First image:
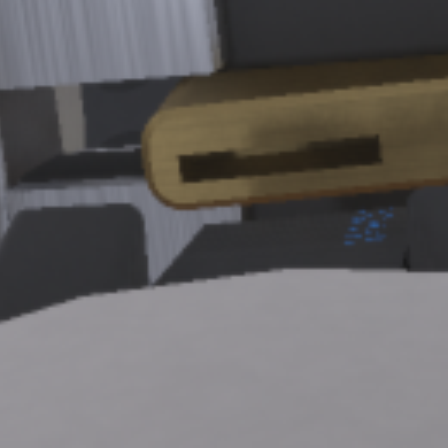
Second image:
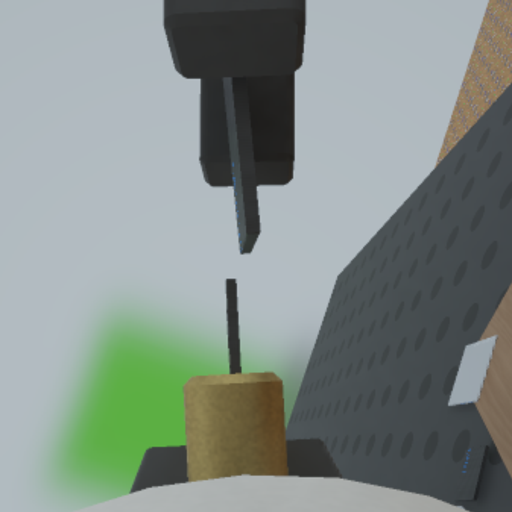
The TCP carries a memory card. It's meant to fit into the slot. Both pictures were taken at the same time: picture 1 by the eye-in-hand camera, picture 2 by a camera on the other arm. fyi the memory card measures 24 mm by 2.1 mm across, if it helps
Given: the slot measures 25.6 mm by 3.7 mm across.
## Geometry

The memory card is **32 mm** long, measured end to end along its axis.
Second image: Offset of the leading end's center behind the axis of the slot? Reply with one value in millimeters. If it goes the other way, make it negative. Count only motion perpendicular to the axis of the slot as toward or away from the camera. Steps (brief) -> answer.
The second image: leading end at [249, 244], slot at [238, 374]
The first image: leading end at [310, 223], slot at [279, 159]
Let g be the gap along the axis, d the offset away from the second image's camera, and s the offset to the right in the second image
s ≈ 2.8 mm
In the second image it looks 21.1 mm out along the axis: 1.0 g - 0.01 d = 21.1
In the first image it looks 5.2 mm across the axis (right is positive): 0.94 d + 0.34 s = 5.2
Solving: g = 21.1 mm, d = 4.5 mm
=> 4.5

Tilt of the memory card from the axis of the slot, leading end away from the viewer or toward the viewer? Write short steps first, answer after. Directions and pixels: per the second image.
Leading end at [249, 244]
20 mm back along its center line: [237, 119]
If it were straight, that would be at [242, 123]
The difference has a component of 4.2 px toward the viewer
At about 2.54 px/mm, that's 4.2 / 2.54 = 1.7 mm
Its rear end leans asin(1.7 / 20) = 5° that way, so its leading end points away from the viewer
=> Away

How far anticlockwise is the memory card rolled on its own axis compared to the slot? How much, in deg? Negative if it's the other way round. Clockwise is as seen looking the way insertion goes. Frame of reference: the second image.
1

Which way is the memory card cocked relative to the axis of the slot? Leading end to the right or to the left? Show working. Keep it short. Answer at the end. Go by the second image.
Leading end at [249, 244]
20 mm back along its center line: [237, 119]
If it were straight, that would be at [242, 123]
The difference has a component of 5.4 px to the left
At about 6.18 px/mm, that's 5.4 / 6.18 = 0.9 mm
Its rear end leans asin(0.9 / 20) = 3° that way, so its leading end points to the right
=> Right

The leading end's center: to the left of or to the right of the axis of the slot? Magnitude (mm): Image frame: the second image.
Right, 2.8 mm

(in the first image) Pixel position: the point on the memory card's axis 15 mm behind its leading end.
[291, 257]

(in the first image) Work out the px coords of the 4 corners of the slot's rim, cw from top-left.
[177, 155], [379, 134], [382, 163], [181, 183]

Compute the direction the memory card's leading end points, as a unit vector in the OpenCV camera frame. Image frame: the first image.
[0.21, -0.12, 0.97]

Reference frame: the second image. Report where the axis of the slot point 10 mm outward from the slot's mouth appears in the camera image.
[235, 310]

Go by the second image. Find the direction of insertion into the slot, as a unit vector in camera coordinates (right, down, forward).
[0.05, 1.00, -0.01]

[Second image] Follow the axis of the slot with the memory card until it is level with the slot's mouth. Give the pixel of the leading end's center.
[256, 374]

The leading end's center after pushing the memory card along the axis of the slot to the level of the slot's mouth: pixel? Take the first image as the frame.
[316, 179]

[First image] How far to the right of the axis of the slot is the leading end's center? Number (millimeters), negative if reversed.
4.8

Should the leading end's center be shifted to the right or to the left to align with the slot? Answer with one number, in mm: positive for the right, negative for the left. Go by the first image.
-4.8
